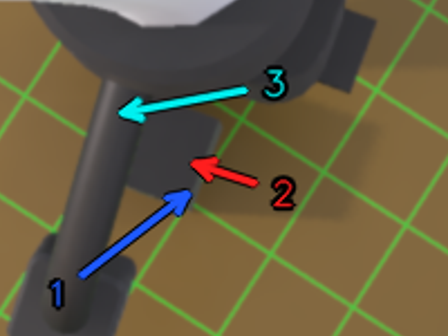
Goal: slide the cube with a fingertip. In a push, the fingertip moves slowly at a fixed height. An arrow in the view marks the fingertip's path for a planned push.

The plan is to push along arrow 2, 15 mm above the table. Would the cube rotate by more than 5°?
No

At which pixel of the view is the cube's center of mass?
(161, 150)

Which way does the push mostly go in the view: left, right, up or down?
left

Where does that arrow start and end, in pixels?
From (254, 183) to (195, 164)
